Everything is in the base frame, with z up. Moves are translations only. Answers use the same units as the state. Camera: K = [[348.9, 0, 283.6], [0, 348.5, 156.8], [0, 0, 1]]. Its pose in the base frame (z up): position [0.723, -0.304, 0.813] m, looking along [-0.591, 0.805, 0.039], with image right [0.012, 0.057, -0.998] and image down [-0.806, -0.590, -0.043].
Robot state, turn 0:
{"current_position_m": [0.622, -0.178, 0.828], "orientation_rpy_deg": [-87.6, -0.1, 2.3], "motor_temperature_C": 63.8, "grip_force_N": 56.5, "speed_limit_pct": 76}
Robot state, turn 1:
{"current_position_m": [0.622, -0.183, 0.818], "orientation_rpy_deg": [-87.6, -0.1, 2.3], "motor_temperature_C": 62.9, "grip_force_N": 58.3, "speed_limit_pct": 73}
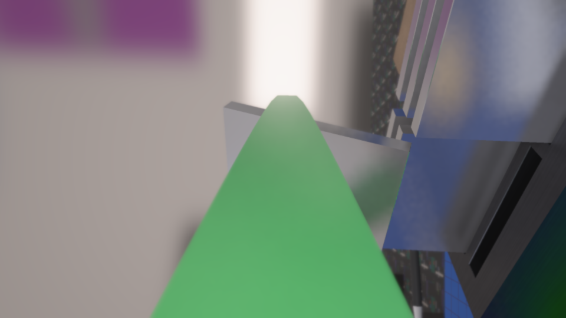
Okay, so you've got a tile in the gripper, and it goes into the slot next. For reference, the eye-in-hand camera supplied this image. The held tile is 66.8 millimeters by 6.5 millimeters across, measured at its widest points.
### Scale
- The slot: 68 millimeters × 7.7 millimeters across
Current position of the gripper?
[0.622, -0.183, 0.818]
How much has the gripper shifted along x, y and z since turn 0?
[0.000, -0.005, -0.010]
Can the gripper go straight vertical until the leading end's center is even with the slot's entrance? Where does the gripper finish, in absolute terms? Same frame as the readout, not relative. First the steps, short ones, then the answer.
Now at [0.622, -0.183, 0.818]
Move by [0.000, 0.000, -0.045]
x: 0.622 + 0.000 = 0.622
y: -0.183 + 0.000 = -0.183
z: 0.818 - 0.045 = 0.773
Final answer: [0.622, -0.183, 0.773]
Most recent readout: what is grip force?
58.3 N
